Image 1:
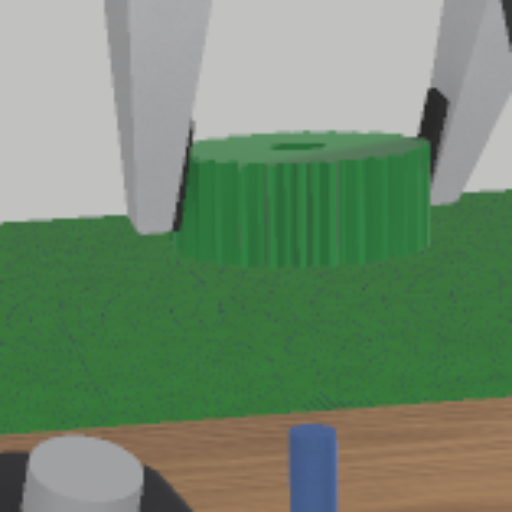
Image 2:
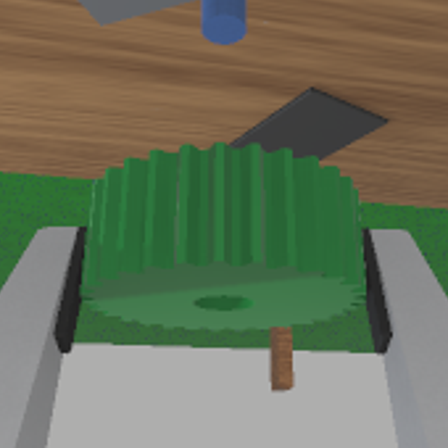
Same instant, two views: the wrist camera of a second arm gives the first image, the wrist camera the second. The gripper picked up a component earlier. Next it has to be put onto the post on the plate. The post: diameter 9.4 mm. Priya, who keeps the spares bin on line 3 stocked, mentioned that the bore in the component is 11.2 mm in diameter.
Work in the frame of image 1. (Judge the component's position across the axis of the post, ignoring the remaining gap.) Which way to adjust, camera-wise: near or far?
Near.
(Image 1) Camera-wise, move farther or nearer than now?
Nearer
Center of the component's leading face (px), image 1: [298, 243]
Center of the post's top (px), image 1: [312, 430]
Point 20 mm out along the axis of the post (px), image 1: [311, 333]
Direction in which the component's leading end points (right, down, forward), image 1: [0.05, 0.97, 0.23]
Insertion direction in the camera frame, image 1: [0.05, 0.97, 0.23]
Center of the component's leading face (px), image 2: [224, 205]
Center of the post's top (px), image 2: [223, 30]
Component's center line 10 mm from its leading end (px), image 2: [224, 255]
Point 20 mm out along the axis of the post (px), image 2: [223, 114]
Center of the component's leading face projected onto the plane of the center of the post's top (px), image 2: [225, 43]
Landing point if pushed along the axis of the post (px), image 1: [300, 425]
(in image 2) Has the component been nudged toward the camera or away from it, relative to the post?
Away from it
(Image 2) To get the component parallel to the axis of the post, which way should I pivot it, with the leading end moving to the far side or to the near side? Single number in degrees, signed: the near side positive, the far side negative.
0.0
